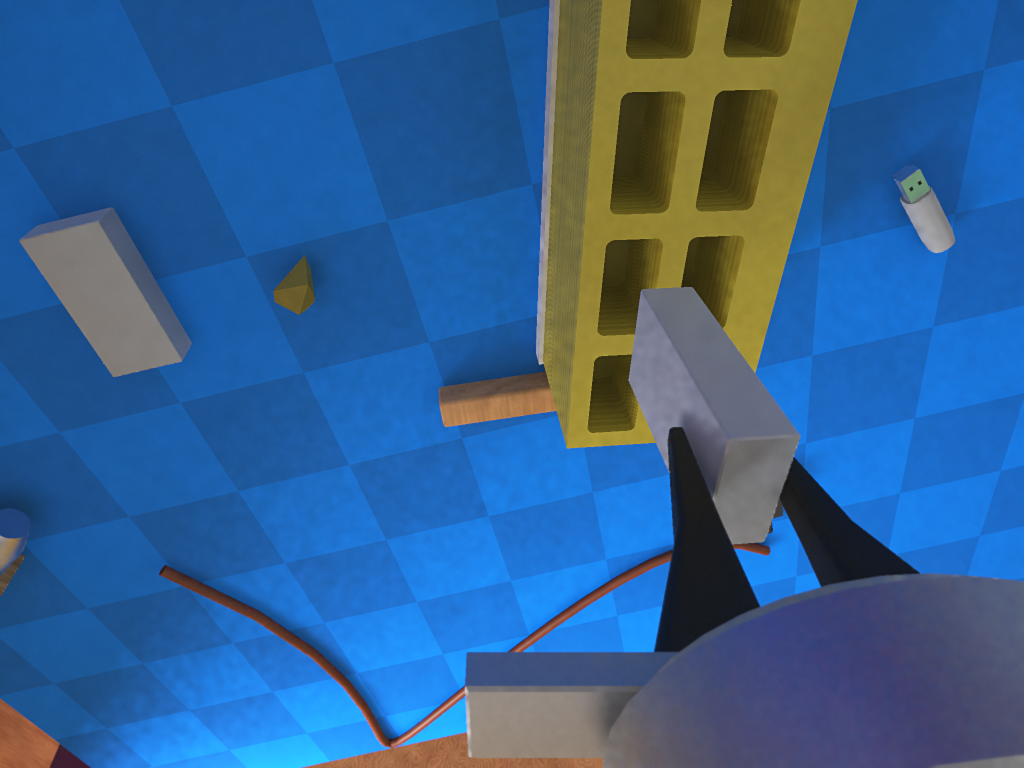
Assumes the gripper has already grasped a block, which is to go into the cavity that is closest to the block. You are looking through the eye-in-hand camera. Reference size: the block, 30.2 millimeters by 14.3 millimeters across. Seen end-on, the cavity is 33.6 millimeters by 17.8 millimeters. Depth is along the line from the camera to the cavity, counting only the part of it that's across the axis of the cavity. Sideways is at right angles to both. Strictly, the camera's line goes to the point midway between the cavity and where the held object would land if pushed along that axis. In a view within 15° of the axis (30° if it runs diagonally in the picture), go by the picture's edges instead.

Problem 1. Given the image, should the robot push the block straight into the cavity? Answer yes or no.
Yes. It's lined up and straight, so push it straight in.
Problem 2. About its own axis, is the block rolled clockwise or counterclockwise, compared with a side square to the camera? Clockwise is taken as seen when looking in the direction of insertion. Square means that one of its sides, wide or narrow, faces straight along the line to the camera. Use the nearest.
Clockwise
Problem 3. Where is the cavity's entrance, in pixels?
(629, 289)
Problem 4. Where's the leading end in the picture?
(659, 335)
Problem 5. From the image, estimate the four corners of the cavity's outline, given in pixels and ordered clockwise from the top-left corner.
(606, 240), (664, 238), (649, 333), (596, 336)
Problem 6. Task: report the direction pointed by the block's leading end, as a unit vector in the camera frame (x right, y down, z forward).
[-0.09, -0.57, 0.82]
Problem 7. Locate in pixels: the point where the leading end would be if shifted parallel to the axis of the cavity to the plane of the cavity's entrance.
(631, 287)
